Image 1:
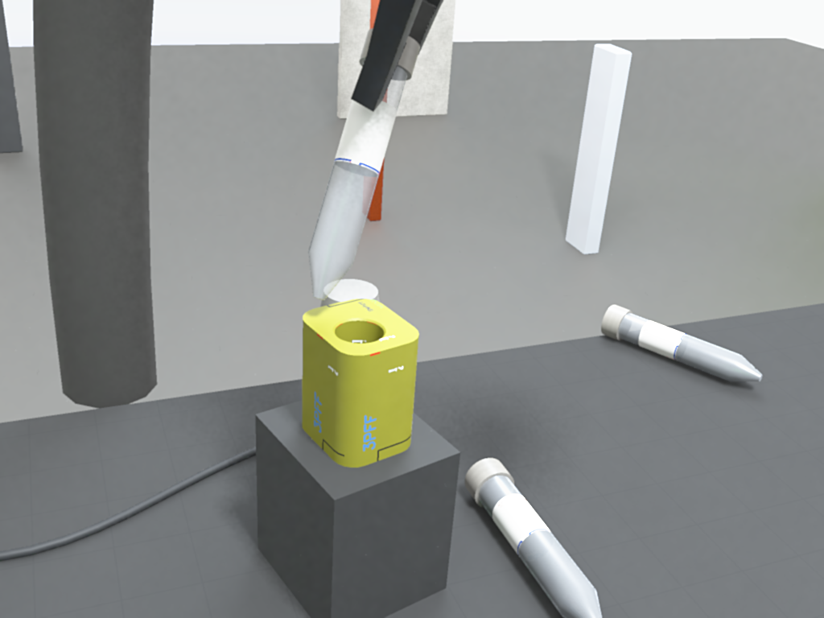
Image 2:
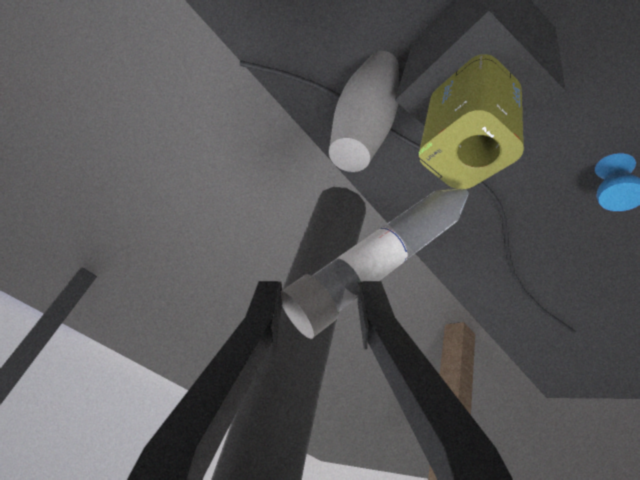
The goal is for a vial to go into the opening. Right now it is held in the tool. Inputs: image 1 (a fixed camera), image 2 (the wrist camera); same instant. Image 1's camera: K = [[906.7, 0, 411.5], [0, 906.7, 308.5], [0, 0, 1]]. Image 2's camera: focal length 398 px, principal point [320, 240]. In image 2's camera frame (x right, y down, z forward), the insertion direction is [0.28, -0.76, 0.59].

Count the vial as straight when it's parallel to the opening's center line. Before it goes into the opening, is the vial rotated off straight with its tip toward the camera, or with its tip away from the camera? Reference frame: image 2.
It's rotated with its tip away from the camera.

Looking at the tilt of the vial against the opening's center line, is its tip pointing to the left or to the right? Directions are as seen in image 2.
Right

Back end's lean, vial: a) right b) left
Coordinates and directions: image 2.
b

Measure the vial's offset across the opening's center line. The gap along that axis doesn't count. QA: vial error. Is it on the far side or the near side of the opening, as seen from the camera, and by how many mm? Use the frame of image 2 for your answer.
Far side, 19 mm
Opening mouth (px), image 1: [359, 330]
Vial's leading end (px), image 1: [318, 298]
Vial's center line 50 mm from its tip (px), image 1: [350, 188]
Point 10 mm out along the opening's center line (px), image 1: [360, 309]
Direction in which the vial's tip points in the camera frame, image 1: [-0.27, 0.96, -0.08]
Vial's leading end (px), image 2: [464, 192]
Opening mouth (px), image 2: [478, 152]
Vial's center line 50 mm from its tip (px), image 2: [403, 236]
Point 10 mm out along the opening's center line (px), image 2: [477, 164]
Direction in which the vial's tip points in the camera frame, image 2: [0.76, -0.49, 0.42]
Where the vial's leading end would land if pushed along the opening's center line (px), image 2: [465, 179]
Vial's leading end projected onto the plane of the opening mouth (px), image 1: [318, 319]

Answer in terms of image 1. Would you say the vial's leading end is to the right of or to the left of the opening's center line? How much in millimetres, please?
Left, 18 mm
